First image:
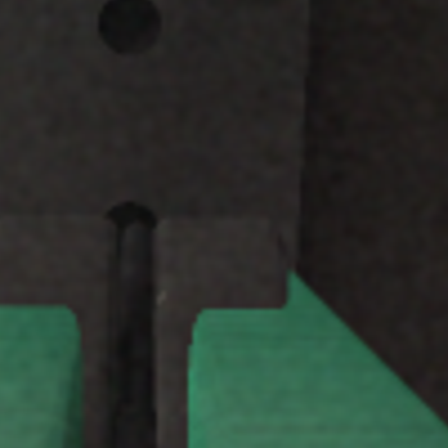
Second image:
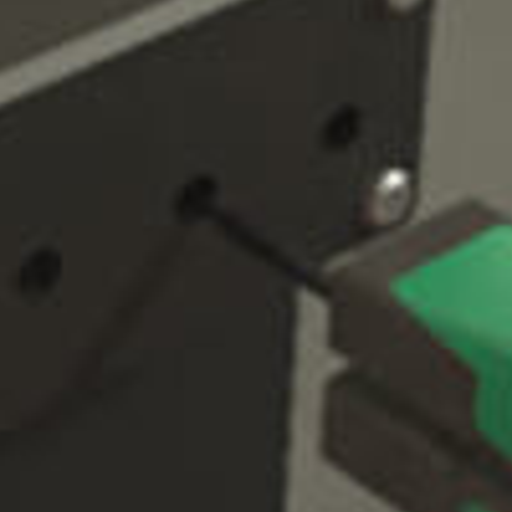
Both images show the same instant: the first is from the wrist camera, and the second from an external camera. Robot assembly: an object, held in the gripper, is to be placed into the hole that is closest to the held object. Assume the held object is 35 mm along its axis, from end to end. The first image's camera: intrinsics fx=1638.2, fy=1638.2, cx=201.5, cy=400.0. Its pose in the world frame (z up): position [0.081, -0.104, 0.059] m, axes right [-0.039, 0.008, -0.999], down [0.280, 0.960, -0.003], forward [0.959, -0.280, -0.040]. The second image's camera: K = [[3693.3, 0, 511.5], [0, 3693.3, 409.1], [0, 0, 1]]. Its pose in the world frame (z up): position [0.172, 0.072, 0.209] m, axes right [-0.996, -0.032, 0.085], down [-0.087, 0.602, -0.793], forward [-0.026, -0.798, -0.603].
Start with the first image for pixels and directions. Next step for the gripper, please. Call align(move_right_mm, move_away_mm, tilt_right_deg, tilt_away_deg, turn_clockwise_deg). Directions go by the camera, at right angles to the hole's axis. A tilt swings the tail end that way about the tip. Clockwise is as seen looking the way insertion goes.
align(-0.6, 0.7, 0, 0, 0)
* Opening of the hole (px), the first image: [129, 230]
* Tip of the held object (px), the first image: [137, 222]
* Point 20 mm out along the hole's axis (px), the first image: [127, 344]
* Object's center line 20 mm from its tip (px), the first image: [136, 335]
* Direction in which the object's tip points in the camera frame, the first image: [-0.03, -0.43, 0.90]
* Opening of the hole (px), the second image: [194, 201]
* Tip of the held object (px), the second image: [202, 205]
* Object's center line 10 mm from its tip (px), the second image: [298, 267]
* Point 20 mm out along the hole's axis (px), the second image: [390, 328]
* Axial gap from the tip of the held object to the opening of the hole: 0 mm
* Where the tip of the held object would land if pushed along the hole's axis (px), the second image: [201, 204]
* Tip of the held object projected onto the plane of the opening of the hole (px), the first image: [137, 222]

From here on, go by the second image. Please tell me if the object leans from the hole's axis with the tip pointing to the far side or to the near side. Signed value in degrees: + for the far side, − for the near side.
0
